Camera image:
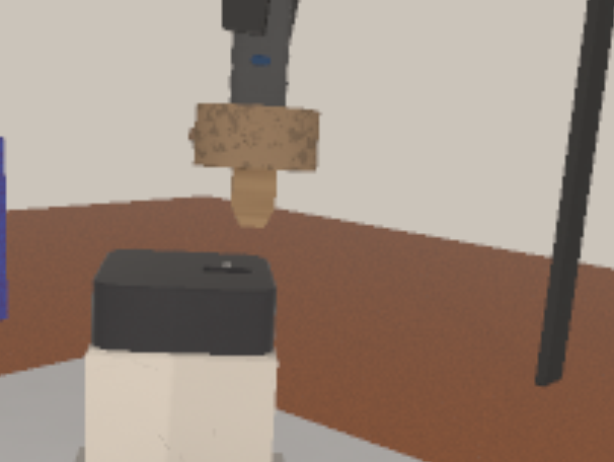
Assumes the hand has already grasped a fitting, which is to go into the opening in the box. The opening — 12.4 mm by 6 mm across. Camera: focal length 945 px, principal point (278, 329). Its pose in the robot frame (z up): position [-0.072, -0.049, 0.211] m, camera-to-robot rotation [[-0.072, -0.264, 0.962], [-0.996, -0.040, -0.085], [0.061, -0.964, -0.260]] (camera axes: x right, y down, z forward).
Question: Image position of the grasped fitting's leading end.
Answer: (251, 226)
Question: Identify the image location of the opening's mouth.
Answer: (227, 270)
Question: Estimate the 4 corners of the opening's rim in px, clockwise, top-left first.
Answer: (202, 266), (251, 268), (252, 273), (202, 271)
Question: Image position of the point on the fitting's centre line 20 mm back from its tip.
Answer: (255, 145)
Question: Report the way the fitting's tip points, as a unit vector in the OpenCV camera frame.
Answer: [-0.05, 0.99, 0.16]
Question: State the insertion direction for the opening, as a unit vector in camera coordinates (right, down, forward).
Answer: [-0.06, 0.96, 0.26]
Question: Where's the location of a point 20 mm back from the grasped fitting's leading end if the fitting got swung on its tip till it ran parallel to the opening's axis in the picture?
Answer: (256, 145)
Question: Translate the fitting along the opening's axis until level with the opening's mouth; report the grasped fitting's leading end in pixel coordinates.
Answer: (249, 270)
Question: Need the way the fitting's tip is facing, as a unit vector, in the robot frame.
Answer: [-0.10, 0.00, -0.99]
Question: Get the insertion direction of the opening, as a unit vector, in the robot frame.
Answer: [0.00, 0.00, -1.00]
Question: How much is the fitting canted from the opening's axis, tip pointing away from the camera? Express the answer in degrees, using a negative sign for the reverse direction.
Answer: -6
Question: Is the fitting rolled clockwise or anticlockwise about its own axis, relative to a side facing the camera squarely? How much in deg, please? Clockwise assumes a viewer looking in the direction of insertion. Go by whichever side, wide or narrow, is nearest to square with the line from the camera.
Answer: Can't tell exactly from this view: somewhere between 21° clockwise and 12° anticlockwise. I'd look again from closer, or from another side.
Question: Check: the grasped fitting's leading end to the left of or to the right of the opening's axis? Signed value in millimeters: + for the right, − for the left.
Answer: +5.6
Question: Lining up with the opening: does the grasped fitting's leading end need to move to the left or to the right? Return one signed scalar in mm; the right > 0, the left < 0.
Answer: -5.6
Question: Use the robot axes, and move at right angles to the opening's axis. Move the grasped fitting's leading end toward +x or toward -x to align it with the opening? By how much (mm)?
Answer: Can't tell exactly from this view: probably between 12.0 mm -x and 4.0 mm +x. A closer look or another angle would help.
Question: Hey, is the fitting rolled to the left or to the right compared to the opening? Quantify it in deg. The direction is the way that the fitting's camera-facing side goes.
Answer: Unclear from this view: probably between 28° left and 4° right. I'd look again from closer, or from another side.
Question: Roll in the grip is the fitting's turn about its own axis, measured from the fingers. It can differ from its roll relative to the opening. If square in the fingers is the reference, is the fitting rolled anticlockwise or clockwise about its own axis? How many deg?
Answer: Can't tell exactly from this view: probably between 17° anticlockwise and 50° anticlockwise. A closer look or another angle would help.
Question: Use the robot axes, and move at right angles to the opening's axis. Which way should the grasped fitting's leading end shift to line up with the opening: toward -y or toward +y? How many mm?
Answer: 5.7 mm +y
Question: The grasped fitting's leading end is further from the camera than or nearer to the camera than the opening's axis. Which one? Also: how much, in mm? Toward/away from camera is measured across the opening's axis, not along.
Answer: Can't tell exactly from this view: somewhere between 4.0 mm nearer and 12.0 mm further. A closer look or another angle would help.
